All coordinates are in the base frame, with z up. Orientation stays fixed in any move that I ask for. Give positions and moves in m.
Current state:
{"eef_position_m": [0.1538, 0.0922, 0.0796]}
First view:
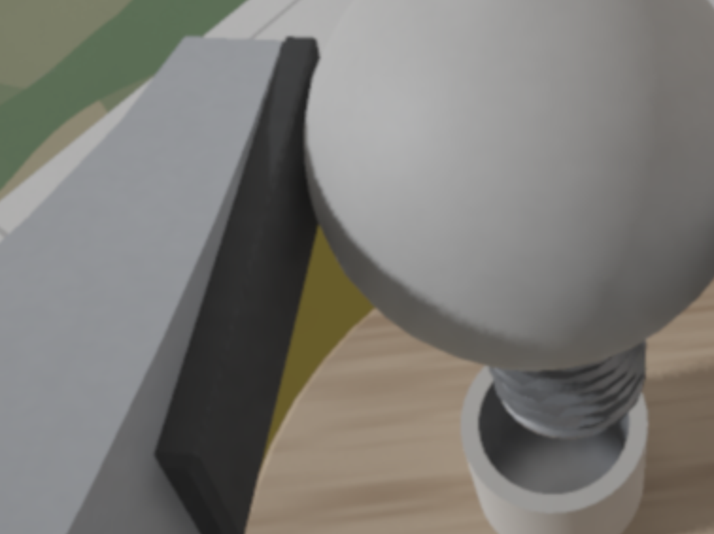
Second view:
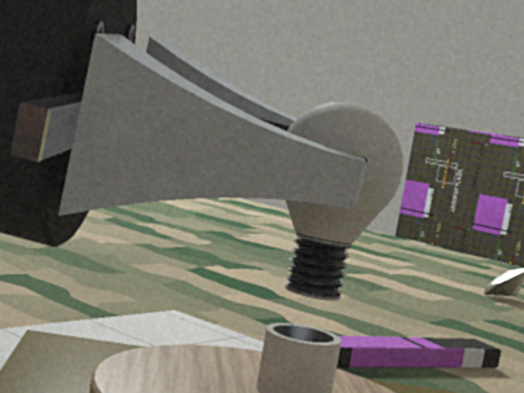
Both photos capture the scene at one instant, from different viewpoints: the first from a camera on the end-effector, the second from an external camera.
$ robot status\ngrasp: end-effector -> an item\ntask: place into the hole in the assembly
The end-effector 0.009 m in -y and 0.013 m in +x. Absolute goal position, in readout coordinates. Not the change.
[0.1668, 0.0832, 0.0796]
